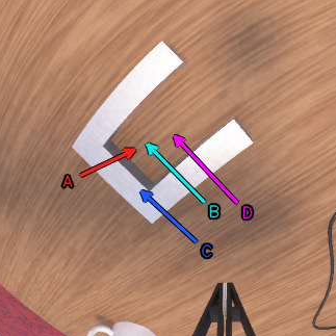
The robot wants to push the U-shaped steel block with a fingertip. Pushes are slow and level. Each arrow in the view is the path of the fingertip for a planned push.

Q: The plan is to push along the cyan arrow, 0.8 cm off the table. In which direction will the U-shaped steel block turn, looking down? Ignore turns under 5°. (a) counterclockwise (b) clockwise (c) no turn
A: c
